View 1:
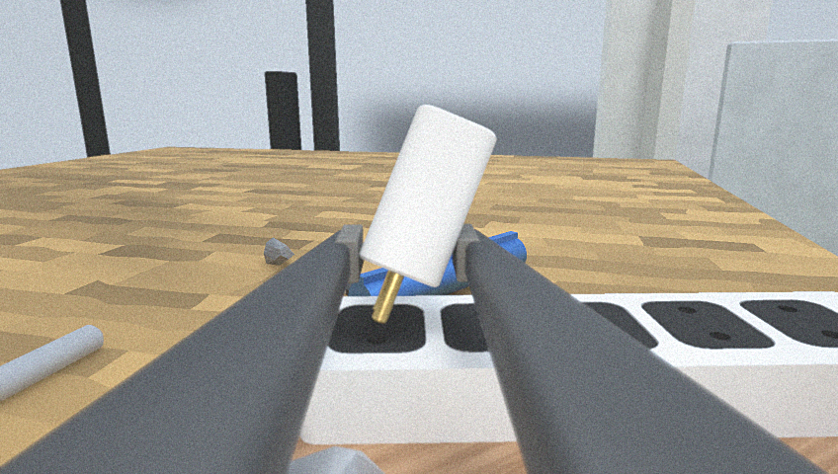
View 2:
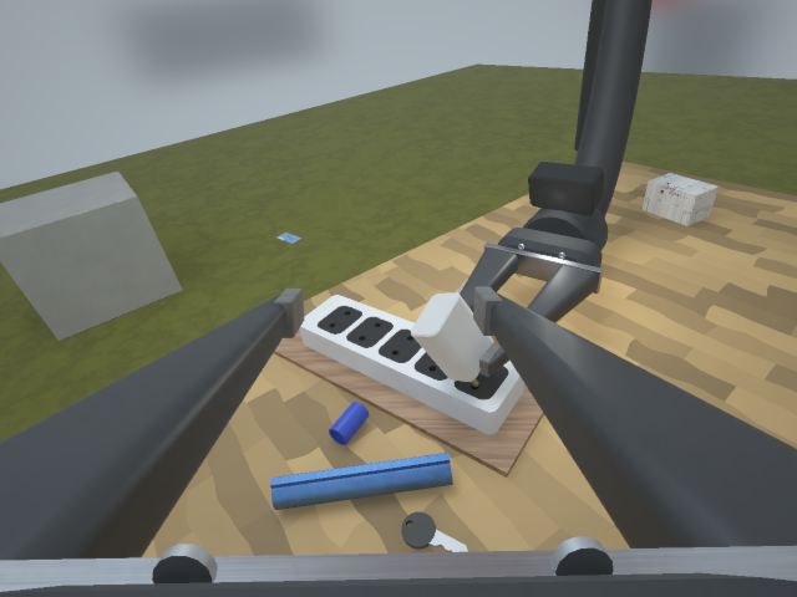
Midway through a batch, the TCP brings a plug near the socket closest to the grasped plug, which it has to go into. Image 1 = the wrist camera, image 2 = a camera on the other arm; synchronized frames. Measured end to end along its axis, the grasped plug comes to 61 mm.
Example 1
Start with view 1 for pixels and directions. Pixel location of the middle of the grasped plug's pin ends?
[378, 316]

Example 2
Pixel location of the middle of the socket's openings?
[379, 325]

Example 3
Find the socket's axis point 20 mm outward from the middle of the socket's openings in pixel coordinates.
[377, 264]

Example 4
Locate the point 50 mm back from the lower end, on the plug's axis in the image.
[439, 164]

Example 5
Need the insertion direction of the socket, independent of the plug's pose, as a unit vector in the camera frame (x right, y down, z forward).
[0.00, 0.96, 0.27]

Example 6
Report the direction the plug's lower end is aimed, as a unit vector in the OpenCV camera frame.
[-0.37, 0.93, -0.04]

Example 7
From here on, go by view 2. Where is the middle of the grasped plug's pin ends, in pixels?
[482, 373]

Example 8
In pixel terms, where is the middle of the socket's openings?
[481, 377]

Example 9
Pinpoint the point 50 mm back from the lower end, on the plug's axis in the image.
[443, 325]

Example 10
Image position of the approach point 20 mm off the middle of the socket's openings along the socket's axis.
[481, 356]

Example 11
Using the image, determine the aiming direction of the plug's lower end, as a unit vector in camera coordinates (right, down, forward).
[0.57, 0.68, 0.47]

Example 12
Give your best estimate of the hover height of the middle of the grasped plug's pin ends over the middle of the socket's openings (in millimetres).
3.5 mm

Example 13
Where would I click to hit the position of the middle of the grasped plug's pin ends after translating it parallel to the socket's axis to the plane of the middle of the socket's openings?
[482, 376]

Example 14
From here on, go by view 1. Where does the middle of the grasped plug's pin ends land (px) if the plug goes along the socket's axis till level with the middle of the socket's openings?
[378, 327]

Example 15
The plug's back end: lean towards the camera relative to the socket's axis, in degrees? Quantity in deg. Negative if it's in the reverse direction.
-16

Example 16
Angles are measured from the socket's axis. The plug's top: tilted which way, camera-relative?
Away from the camera.

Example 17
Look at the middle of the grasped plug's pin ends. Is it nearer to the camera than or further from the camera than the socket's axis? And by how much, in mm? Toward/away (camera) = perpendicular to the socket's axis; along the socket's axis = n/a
nearer, 0.9 mm

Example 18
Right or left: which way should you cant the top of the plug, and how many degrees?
Left, 23 degrees
